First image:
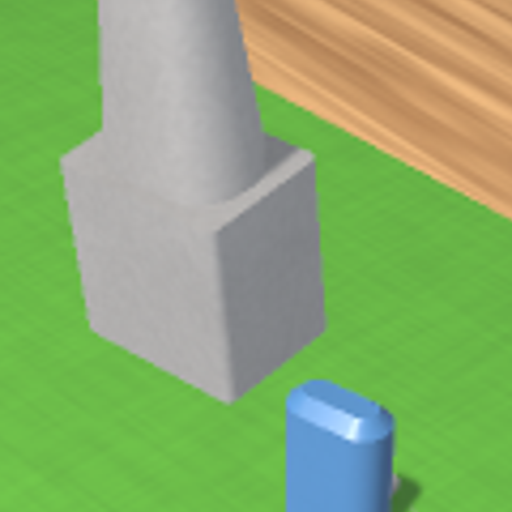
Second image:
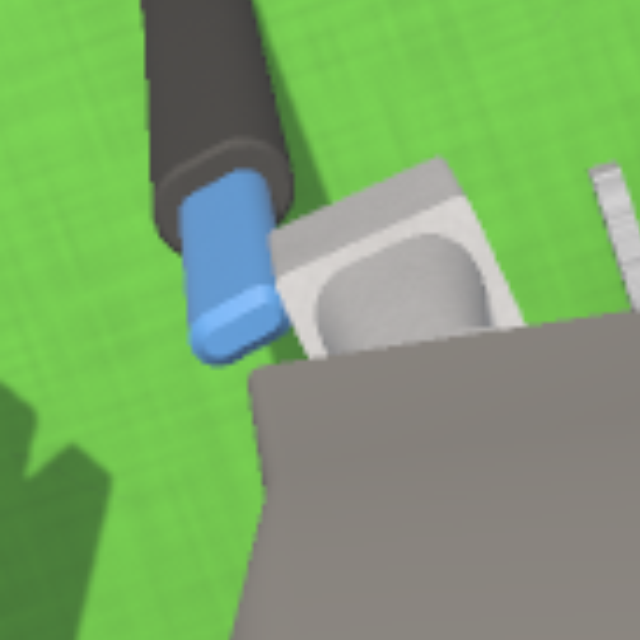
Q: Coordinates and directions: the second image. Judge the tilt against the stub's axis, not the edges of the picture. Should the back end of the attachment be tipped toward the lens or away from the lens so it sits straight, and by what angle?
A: Away from the lens, 5.5°

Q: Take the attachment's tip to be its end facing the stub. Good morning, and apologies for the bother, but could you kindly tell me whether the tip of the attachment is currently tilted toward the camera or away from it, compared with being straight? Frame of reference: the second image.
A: Away

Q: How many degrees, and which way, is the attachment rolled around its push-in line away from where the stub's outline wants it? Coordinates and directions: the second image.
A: 4.6° clockwise.

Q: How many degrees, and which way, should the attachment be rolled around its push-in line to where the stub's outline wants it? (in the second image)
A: 4.6° counterclockwise.

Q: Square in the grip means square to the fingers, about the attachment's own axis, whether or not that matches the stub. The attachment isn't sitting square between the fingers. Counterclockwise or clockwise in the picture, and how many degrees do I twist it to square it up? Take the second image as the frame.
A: Clockwise, 16.0°

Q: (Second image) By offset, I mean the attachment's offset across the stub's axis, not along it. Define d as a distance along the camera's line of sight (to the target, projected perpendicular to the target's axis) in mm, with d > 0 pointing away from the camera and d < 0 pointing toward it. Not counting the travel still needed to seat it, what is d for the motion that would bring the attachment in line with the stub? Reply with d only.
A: 3.4

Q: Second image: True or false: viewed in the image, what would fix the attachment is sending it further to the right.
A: False

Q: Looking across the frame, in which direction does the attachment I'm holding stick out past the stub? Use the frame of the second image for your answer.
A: To the right.
